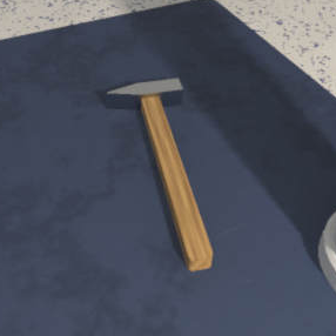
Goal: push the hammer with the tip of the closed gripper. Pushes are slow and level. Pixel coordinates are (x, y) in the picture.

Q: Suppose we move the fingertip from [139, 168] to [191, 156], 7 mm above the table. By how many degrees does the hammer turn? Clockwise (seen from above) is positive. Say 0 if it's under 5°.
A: -24
